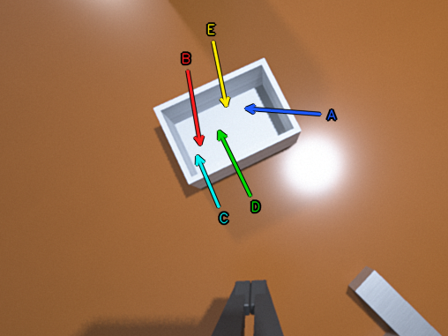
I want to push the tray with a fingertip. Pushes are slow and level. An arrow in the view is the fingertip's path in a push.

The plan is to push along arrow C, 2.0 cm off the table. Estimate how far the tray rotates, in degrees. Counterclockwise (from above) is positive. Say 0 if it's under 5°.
-20

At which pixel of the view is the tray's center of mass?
[231, 128]

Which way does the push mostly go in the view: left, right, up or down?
up
